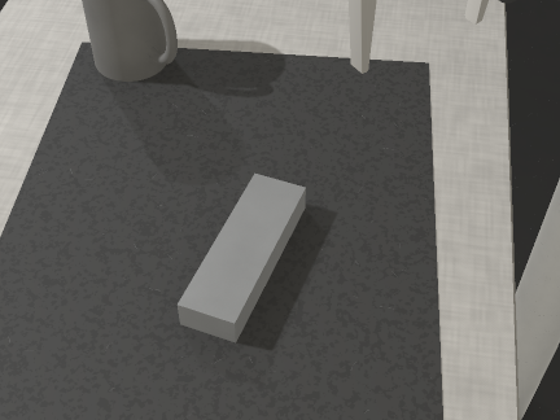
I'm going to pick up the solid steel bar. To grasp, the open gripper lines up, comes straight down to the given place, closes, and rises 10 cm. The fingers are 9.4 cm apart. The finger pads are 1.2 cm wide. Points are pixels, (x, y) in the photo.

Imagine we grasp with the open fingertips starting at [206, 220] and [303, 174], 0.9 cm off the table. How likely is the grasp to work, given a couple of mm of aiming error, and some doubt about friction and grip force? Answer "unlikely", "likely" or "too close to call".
unlikely
